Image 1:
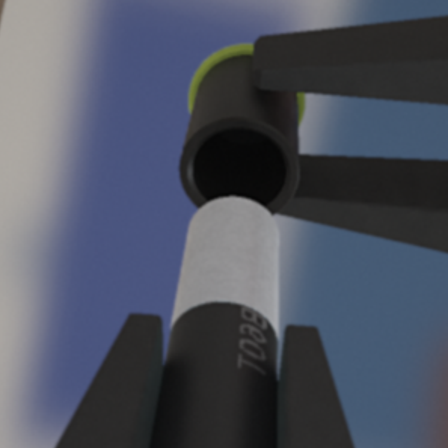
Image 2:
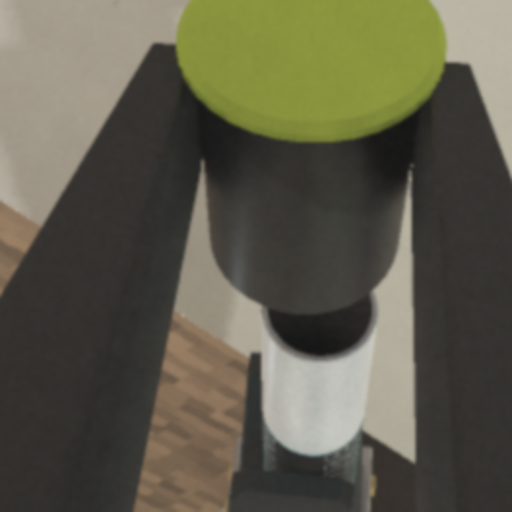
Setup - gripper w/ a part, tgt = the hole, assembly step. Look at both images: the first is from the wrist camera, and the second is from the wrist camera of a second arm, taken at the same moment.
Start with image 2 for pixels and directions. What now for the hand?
Move the part 0.2 cm left. Then guide it straight in.
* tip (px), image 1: (233, 234)
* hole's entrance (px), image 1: (238, 174)
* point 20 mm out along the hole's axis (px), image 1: (231, 240)
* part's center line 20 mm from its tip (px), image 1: (225, 317)
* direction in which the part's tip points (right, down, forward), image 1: [0.06, -0.63, 0.77]
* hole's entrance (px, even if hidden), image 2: (304, 230)
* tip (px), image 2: (319, 306)
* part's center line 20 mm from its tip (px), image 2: (315, 385)
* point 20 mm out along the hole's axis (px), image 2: (301, 324)
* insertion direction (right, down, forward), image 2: [0.04, -0.74, -0.67]
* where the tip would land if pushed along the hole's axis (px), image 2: (324, 232)
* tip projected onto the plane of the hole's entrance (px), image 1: (238, 185)

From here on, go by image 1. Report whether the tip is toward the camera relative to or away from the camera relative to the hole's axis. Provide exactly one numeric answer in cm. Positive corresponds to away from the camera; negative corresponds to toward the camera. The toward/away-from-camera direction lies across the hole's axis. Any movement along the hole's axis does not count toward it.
0.2

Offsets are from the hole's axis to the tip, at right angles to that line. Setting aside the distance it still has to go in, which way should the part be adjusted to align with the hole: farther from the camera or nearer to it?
Nearer
